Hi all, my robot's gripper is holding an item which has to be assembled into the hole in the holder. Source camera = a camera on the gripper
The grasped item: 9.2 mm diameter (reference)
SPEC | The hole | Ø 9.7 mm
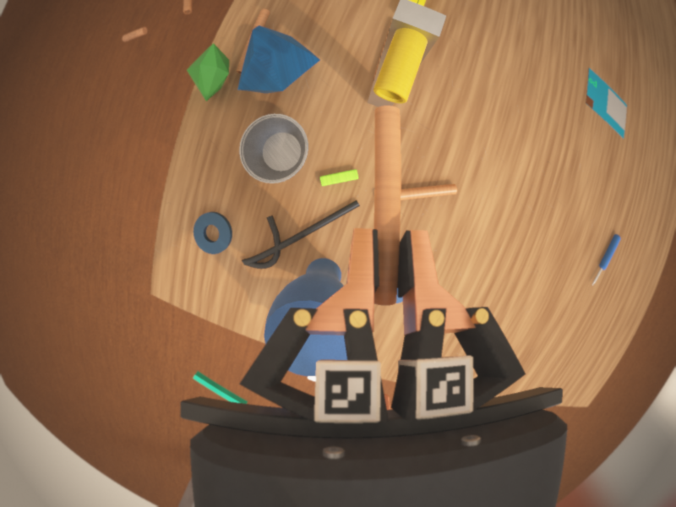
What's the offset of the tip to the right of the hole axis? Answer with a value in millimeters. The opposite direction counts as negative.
1.0
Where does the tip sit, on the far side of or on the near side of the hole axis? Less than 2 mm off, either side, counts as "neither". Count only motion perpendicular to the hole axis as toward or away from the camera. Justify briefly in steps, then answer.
Tip at (387, 110), hole at (389, 96)
Gap along the axis ≈ 9.7 mm
Pushed straight in, it lands at (395, 88)
Its miss has a component of 9.2 px to the near side
Scale that way ≈ 0.83 px/mm
Offset = 9.2 / 0.83 = 11.1 mm
Answer: near side
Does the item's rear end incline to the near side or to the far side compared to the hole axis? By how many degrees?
near side, 9 degrees
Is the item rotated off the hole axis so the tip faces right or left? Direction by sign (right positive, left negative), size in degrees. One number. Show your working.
Tip at (387, 110)
50 mm back along its center line: (386, 247)
If it were straight, that would be at (341, 236)
The difference has a component of 44.1 px right
At about 2.77 px/mm, that's 44.1 / 2.77 = 15.9 mm
Its rear end leans asin(15.9 / 50) = 19° that way, so its tip points left
Answer: -19
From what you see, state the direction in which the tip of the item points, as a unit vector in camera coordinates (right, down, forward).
[0.02, -1.00, -0.09]
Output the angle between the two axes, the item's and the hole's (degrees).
21 degrees
